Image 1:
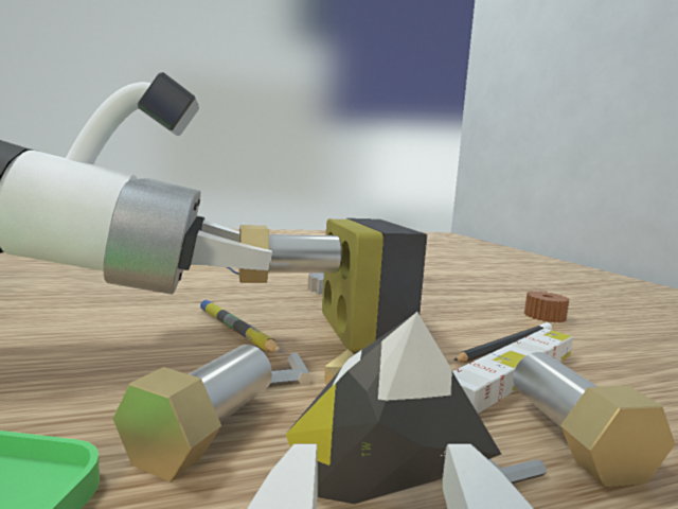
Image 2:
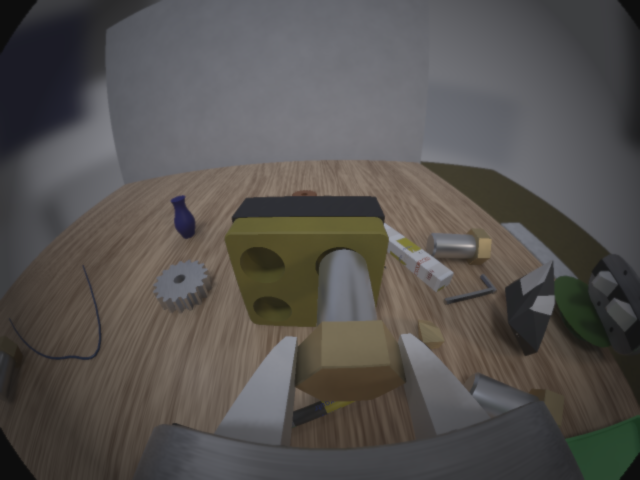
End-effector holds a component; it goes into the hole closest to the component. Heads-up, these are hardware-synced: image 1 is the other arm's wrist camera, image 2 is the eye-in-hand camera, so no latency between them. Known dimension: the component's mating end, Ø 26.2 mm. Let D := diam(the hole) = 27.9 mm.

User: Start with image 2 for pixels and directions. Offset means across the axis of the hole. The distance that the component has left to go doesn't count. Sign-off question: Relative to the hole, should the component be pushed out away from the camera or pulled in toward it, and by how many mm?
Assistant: Out away from the camera, 4 mm
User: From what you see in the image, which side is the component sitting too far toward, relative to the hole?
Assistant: The right
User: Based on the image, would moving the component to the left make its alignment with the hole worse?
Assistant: No
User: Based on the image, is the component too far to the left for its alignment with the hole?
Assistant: No
